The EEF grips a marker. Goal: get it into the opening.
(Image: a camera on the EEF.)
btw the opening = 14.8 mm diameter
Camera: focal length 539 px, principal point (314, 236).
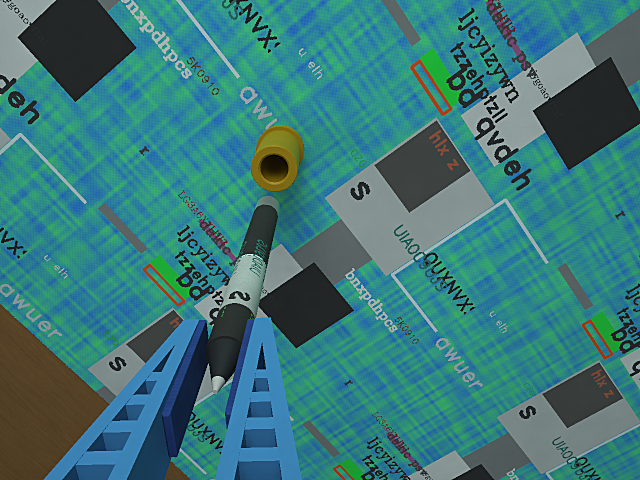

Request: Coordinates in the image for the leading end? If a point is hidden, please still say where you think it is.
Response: (268, 206)
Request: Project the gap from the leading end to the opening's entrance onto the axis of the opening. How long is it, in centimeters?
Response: Unclear from nearly end-on: about 0.00 to 2.20 cm. A side view would settle it.
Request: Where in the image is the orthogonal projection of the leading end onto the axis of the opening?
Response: (272, 175)
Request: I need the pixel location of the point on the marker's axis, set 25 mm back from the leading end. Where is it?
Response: (263, 223)
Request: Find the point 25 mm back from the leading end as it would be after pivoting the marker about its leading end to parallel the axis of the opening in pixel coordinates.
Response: (263, 223)
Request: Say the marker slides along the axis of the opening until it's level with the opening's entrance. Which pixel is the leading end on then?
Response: (270, 198)
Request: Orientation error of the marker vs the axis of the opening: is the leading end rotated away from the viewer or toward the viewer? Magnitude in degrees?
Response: 0°
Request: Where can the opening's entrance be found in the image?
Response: (274, 169)
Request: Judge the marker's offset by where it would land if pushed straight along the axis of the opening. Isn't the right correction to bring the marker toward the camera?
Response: Yes
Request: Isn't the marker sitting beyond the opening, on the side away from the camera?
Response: Yes
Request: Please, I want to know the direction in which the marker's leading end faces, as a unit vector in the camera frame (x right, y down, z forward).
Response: [0.01, -0.36, 0.93]
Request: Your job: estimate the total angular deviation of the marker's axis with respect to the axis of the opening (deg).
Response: 0
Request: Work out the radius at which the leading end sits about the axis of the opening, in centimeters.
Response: 1.63
